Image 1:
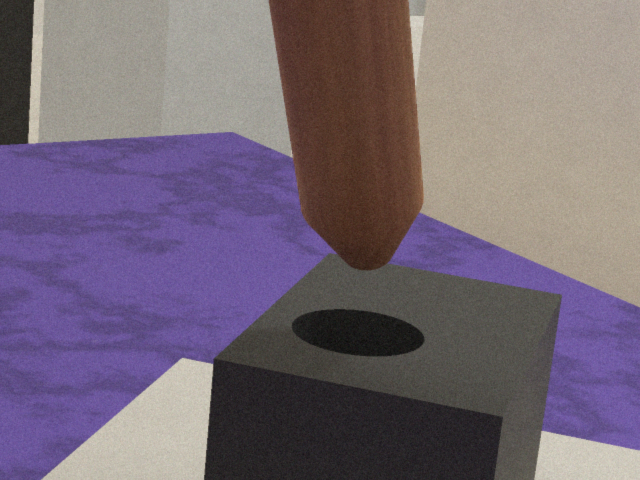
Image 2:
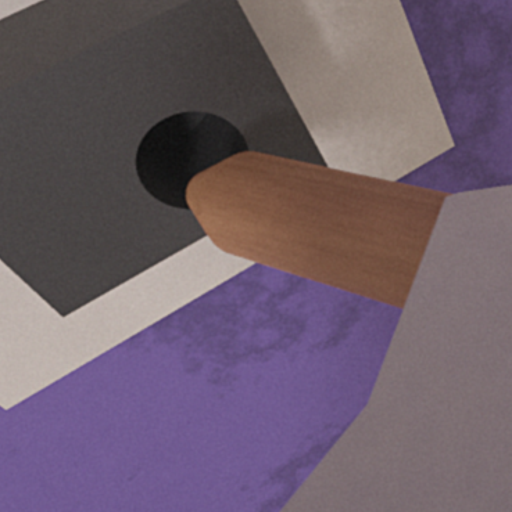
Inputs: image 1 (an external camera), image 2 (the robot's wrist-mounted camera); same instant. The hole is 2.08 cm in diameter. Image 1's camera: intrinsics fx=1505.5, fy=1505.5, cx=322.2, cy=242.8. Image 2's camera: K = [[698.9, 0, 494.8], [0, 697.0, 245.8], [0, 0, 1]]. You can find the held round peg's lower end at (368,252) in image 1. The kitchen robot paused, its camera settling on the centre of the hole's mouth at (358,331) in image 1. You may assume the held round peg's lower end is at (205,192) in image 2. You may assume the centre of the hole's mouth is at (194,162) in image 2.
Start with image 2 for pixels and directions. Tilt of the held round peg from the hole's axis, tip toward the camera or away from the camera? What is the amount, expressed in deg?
Away, 1°
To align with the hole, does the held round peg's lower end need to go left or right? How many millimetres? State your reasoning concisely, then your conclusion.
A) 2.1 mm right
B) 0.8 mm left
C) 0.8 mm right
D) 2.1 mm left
Tip at (205,192), hole at (194,162)
Gap along the axis ≈ 12.7 mm
Pushed straight in, it lands at (190,164)
Its miss has a component of 4.5 px left
Scale that way ≈ 5.45 px/mm
Offset = 4.5 / 5.45 = 0.8 mm
Answer: C
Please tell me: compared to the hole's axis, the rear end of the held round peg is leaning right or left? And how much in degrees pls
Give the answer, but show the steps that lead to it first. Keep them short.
Tip at (205,192)
30 mm back along its center line: (328,225)
If it were straight, that would be at (248,280)
The difference has a component of 97.4 px right
At about 6.62 px/mm, that's 97.4 / 6.62 = 14.7 mm
Its rear end leans asin(14.7 / 30) = 29° that way, so its tip points left
Answer: Right, 29°
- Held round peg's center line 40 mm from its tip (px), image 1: (343,41)
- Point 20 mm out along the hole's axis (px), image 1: (371,208)
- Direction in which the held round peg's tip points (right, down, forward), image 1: [0.10, 0.72, 0.69]
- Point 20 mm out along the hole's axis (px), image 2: (218,208)
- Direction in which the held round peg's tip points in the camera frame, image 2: [-0.86, -0.21, 0.47]
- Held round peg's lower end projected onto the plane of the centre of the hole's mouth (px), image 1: (359,330)
